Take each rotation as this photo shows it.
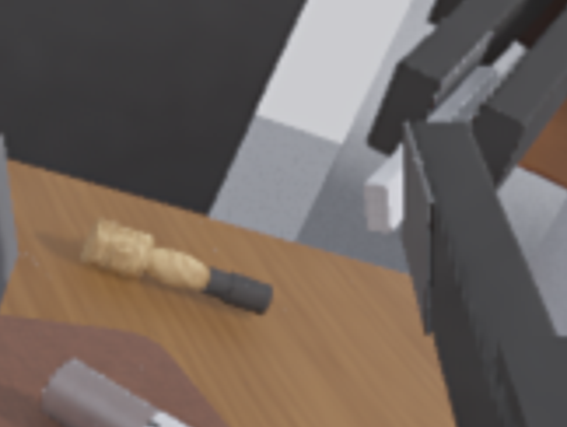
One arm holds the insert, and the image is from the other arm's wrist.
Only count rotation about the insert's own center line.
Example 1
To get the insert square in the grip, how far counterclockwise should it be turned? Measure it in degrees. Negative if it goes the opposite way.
-26.0
